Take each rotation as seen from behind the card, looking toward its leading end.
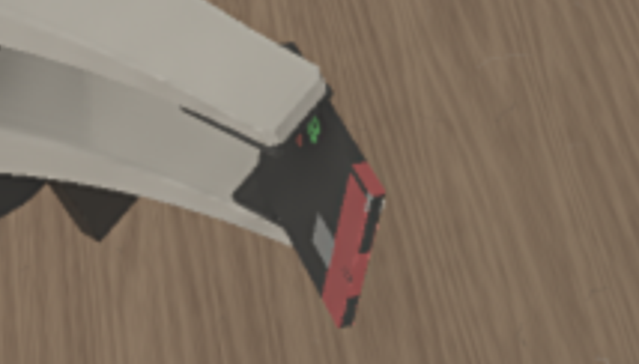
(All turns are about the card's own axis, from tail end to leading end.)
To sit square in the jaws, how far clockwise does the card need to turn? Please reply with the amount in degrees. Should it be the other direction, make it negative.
+28
